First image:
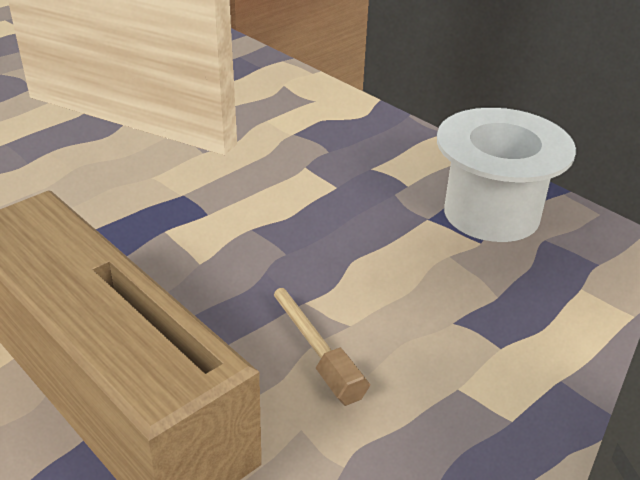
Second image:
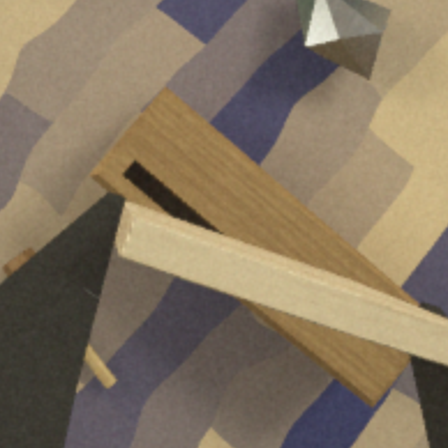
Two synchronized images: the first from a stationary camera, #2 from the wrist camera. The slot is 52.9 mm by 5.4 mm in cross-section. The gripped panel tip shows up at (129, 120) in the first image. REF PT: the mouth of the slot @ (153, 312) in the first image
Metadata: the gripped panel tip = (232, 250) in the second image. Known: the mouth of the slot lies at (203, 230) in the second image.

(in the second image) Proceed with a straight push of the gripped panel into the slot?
No. Twist the gripped panel 20 degrees clockwise, as seen from its back end. Then slide it straight in.
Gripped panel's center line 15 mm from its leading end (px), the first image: (120, 57)
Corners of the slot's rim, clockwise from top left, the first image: (92, 268), (109, 261), (223, 363), (205, 373)
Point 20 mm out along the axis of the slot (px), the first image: (145, 253)
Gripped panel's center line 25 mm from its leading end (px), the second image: (253, 262)
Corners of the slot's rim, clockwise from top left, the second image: (134, 159), (282, 283), (269, 298), (122, 175)
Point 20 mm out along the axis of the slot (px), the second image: (211, 236)
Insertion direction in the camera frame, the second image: [-0.15, -0.01, 0.99]
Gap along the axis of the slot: 57.2 mm
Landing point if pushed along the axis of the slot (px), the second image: (202, 230)
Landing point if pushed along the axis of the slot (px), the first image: (154, 313)
